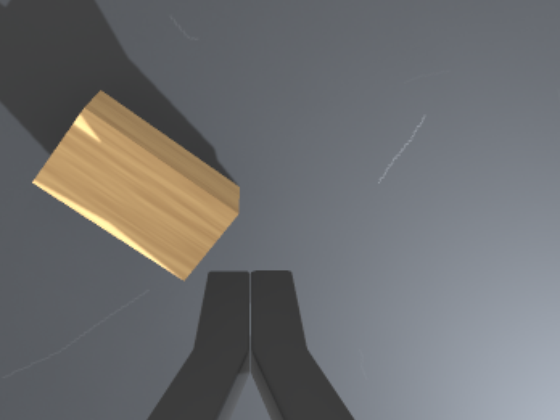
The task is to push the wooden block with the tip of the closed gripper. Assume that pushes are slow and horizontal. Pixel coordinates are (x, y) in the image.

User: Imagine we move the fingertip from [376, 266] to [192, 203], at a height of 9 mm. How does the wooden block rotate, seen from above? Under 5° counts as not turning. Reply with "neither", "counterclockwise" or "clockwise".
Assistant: neither

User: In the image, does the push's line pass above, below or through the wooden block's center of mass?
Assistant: Through it

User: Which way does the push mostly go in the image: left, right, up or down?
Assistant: left
